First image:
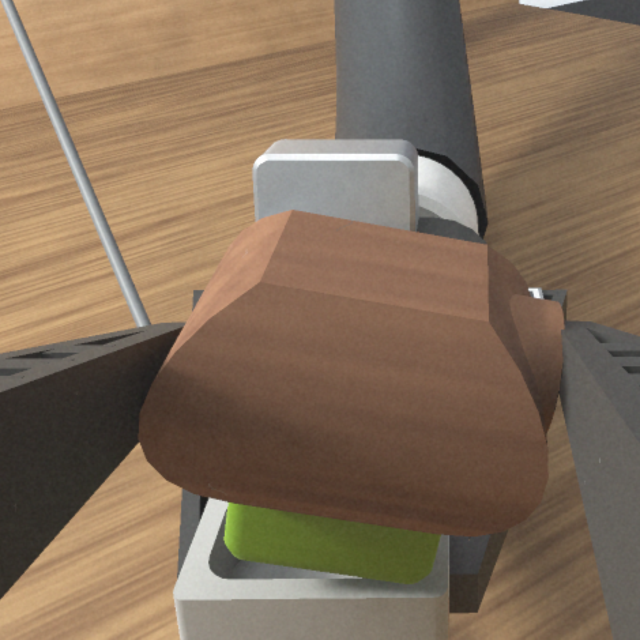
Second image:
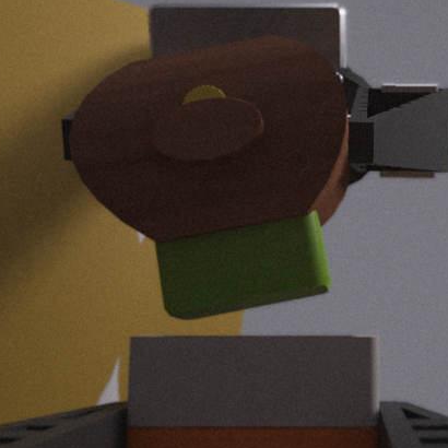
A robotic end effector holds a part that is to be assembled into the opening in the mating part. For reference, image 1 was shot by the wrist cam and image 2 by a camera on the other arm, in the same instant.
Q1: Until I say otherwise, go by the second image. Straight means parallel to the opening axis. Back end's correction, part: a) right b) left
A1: a
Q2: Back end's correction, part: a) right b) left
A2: a
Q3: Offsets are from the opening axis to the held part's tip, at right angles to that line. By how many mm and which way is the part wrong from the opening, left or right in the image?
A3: 2.1 mm left
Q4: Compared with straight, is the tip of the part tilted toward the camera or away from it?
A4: The tip is tilted 5.3° toward the camera.
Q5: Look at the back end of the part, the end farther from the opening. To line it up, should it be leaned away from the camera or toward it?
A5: Toward it
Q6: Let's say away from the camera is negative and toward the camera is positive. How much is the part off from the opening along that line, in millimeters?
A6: -6.2 mm
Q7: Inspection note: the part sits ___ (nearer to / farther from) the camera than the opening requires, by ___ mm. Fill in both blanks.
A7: Farther from, 6.2 mm
